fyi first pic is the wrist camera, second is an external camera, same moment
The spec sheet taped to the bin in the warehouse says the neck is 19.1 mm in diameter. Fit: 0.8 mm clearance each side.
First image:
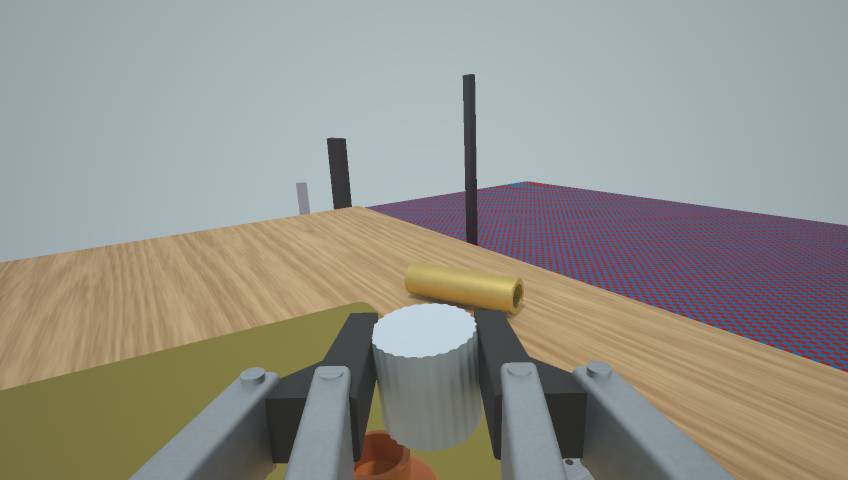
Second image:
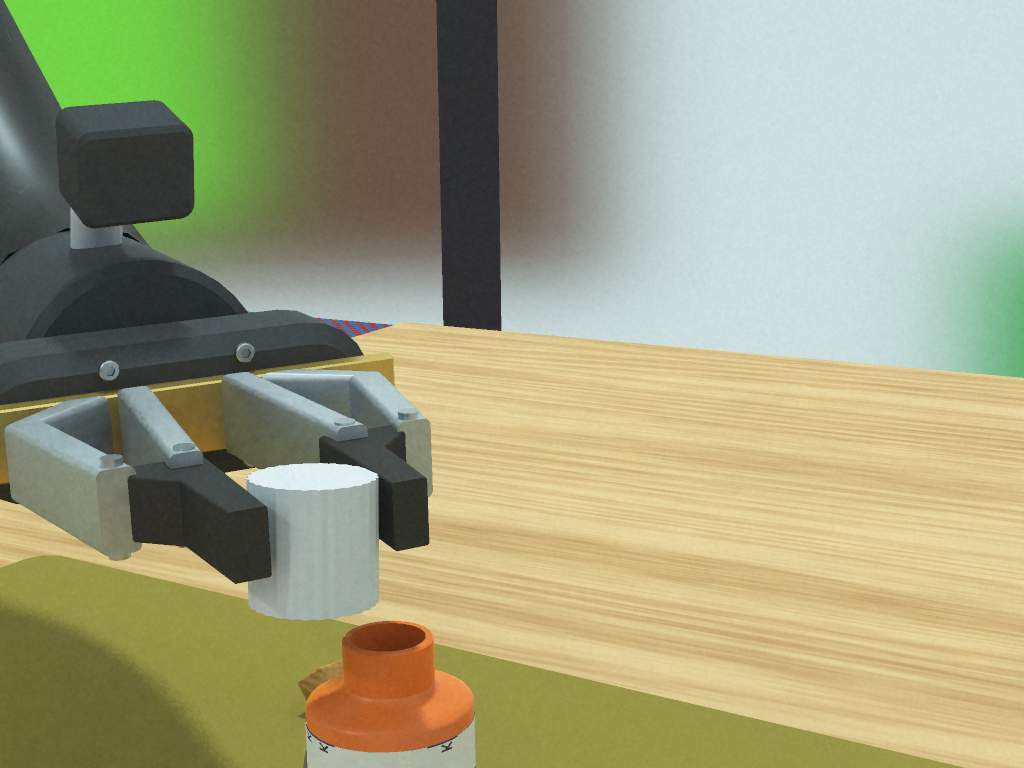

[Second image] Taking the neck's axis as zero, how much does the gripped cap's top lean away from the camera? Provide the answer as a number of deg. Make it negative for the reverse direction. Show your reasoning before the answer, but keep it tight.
If it were straight, the gripped cap would be seen about 70° from end-on
It's seen about 74° from end-on
Its top leans 74 - 70 = 4° away from the camera, so its bottom points towards the camera
=> 4
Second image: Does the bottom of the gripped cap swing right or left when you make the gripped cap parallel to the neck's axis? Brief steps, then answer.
Bottom at (314, 600)
20 mm back along its center line: (313, 503)
If it were straight, that would be at (309, 504)
The difference has a component of 3.1 px right
At about 5.1 px/mm, that's 3.1 / 5.1 = 0.6 mm
Its top leans asin(0.6 / 20) = 2° that way, so its bottom points left
=> right
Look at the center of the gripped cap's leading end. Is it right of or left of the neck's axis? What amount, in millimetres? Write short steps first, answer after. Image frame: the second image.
Bottom at (314, 600), neck at (387, 637)
Gap along the axis ≈ 11.1 mm
Pushed straight on, it lands at (316, 652)
Its miss has a component of 72.3 px left
Scale that way ≈ 4.93 px/mm
Offset = 72.3 / 4.93 = 14.7 mm
=> left, 14.7 mm
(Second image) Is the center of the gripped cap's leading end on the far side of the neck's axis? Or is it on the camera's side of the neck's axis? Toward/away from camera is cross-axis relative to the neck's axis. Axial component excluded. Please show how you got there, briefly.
The second image: bottom at (314, 600), neck at (387, 637)
The first image: bottom at (432, 413), neck at (374, 453)
Let g be the gap along the axis, d the offset away from the second image's camera, and s the offset to the right in the second image
s ≈ -14.7 mm
In the second image it looks 7.8 mm out along the axis: 0.93 g + 0.37 d + 0.01 s = 7.8
In the first image it looks 7.1 mm out along the axis: 0.77 g - 0.55 d + 0.34 s = 7.1
Solving: g = 11.1 mm, d = -6.4 mm
=> camera's side
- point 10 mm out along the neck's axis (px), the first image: (371, 421)
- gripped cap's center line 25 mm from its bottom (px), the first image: (423, 329)
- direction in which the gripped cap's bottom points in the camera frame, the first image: [0.10, 0.94, 0.32]
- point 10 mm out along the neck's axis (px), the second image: (386, 591)
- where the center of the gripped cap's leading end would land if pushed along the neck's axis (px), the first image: (434, 449)
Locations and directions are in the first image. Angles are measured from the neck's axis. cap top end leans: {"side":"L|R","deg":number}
{"side":"L","deg":3}
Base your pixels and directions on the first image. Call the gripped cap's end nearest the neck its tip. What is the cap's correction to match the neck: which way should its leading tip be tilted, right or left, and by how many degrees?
Left, 3 degrees
